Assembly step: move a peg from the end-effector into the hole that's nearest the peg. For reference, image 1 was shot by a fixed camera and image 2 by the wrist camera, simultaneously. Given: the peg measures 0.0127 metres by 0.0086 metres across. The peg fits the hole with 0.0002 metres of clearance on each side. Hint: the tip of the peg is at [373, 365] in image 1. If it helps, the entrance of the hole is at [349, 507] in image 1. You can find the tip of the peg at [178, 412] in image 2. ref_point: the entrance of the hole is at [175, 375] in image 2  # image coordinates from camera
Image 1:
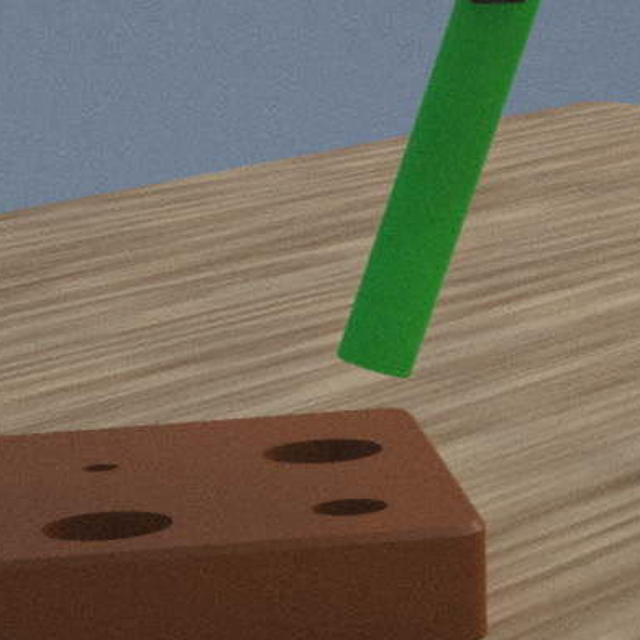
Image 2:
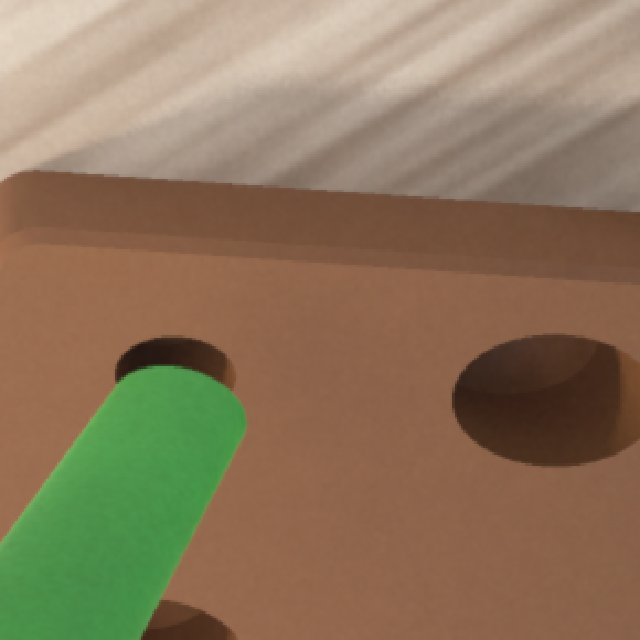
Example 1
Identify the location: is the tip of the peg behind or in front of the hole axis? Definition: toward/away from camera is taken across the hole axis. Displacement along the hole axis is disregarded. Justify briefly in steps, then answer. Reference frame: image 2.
Image 2: tip at [178, 412], hole at [175, 375]
Image 1: tip at [373, 365], hole at [349, 507]
Let g be the gap along the axis, d the offset away from image 2's camera, and s the offset to the right in image 2
s ≈ -0.6 mm
In image 2 it looks 3.2 mm out along the axis: 0.43 g + 0.9 d = 3.2
In image 1 it looks 22.7 mm out along the axis: 0.95 g + 0.28 d - 0.14 s = 22.7
Solving: g = 26.5 mm, d = -9.1 mm
So: In front

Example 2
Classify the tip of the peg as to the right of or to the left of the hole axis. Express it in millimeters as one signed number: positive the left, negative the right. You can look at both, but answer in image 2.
0.6

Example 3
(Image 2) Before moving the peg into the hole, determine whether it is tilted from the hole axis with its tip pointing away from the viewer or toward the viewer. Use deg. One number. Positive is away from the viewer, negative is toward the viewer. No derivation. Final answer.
8

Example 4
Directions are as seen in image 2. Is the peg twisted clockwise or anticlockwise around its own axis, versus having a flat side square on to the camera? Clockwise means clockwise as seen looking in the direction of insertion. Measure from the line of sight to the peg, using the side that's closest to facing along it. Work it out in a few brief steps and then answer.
Across its tip, its midline runs from [112, 400] to [245, 424]
Square to the camera, that would run from [120, 373] to [237, 451]
So it's rolled about 26° anticlockwise
So: Anticlockwise

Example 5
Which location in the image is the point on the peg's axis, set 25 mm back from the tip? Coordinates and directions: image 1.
[423, 218]

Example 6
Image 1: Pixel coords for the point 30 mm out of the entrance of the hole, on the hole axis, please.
[343, 334]

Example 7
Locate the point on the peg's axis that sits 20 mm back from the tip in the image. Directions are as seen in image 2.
[119, 506]

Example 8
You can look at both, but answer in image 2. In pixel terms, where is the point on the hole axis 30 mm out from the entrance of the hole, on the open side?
[212, 519]

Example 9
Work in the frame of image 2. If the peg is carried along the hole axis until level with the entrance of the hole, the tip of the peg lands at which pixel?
[149, 299]

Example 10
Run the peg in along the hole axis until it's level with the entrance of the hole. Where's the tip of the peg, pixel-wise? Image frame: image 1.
[378, 521]

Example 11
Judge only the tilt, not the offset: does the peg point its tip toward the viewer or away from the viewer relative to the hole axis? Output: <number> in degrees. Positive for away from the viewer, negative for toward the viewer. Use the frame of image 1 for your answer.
-2

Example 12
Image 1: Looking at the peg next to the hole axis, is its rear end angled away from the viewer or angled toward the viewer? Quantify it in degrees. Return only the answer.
Away, 2°
